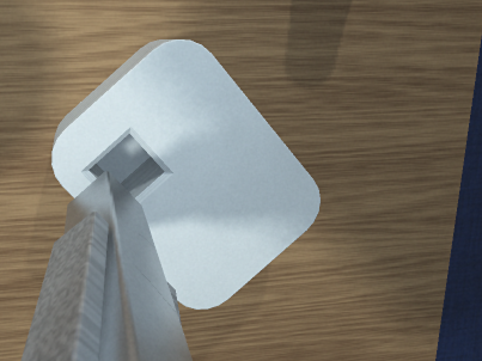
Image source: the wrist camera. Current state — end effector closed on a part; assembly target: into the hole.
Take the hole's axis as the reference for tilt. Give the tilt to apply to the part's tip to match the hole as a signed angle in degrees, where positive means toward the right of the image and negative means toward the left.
-2°
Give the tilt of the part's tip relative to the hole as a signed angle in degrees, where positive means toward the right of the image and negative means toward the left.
+2°
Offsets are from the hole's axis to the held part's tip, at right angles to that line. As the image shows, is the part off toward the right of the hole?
No
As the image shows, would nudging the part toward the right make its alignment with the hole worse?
No
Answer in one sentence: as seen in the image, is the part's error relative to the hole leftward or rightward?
Its error is leftward.
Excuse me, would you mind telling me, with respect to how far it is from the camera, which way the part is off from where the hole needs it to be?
Too far from the camera
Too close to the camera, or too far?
Too far.
